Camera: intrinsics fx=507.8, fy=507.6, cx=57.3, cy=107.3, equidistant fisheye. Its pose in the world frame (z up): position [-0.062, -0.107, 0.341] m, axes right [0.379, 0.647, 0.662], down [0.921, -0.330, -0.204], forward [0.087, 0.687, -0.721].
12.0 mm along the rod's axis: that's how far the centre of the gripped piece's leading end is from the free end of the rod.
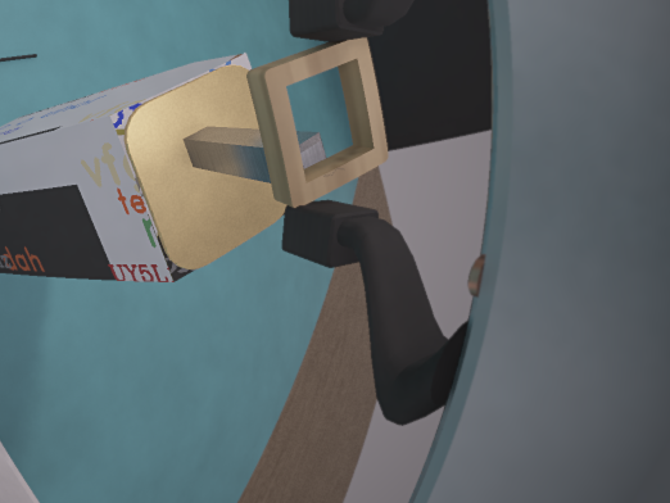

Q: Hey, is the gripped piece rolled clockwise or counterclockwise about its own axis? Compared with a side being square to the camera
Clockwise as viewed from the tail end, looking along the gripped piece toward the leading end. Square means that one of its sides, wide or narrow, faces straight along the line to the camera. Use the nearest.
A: counterclockwise
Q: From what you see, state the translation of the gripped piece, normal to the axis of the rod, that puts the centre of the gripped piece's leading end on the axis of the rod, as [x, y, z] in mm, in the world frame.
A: [14.5, 5.7, 3.4]
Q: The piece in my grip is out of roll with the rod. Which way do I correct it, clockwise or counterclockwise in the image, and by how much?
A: Counterclockwise, by 5°.
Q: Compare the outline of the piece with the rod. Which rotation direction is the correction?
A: Counterclockwise
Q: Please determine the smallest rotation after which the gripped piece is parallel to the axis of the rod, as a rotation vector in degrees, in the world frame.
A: [-5, -1, -1]
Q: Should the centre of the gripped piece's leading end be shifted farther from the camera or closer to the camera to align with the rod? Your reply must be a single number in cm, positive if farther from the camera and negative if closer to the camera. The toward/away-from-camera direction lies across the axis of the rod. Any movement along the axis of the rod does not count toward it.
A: 1.3
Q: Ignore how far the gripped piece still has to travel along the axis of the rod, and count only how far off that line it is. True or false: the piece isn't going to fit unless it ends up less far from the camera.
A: False
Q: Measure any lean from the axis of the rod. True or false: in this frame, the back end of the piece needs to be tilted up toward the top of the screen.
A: True
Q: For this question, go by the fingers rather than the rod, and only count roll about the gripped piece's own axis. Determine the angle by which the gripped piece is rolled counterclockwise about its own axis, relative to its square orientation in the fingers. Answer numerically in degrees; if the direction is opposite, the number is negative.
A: 20
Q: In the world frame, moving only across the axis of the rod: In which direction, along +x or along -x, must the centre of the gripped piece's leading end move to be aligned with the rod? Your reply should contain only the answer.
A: +x
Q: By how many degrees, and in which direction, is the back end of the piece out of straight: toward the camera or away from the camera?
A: 4°, toward the camera
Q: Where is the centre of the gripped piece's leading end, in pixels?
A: (312, 117)
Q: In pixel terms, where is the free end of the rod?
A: (314, 161)
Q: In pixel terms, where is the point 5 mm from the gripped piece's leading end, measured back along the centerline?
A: (327, 118)
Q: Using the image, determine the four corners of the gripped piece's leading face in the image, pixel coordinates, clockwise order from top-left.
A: (244, 71), (344, 35), (368, 155), (274, 202)
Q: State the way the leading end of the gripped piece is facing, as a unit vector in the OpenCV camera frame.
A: [-0.17, -0.05, 0.98]
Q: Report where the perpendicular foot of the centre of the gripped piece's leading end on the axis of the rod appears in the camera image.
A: (349, 165)
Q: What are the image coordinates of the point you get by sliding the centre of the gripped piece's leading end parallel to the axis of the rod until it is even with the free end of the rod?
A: (278, 116)
